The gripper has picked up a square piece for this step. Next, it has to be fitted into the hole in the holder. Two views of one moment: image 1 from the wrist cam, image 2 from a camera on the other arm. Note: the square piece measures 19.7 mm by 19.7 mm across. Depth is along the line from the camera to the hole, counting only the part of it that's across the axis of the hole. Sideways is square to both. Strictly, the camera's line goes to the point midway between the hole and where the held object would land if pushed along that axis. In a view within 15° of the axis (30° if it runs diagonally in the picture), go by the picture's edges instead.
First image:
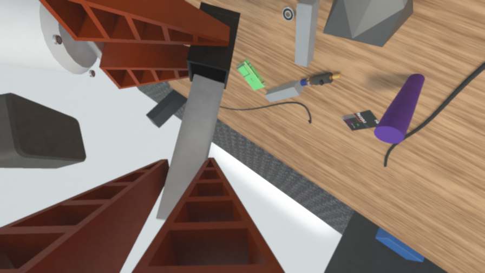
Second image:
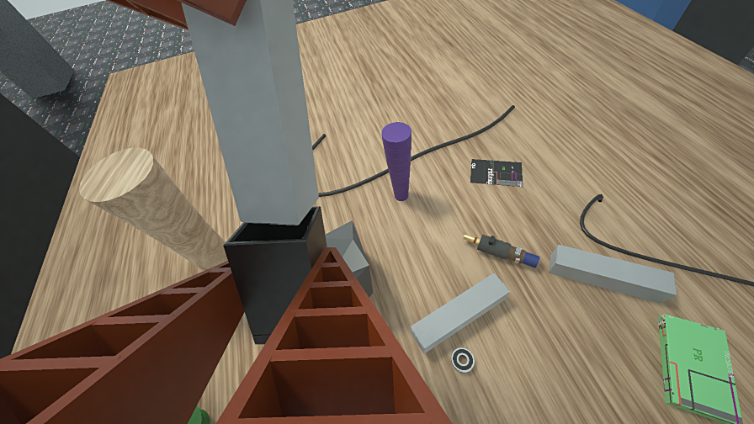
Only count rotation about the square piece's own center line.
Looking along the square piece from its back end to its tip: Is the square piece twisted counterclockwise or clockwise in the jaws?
clockwise
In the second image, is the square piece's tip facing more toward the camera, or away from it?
away
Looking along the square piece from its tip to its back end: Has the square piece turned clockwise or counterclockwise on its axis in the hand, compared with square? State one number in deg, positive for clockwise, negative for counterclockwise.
-21.1
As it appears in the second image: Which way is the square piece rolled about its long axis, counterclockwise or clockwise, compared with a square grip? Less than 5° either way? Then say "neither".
clockwise
